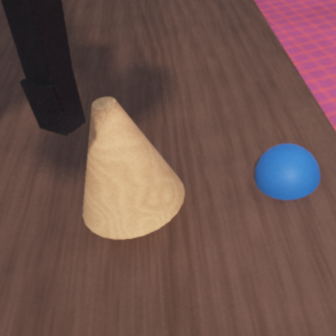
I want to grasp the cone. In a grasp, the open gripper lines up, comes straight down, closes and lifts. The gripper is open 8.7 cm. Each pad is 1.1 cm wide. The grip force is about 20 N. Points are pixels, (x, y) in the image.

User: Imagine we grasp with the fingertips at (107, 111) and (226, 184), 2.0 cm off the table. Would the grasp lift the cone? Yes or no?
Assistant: No
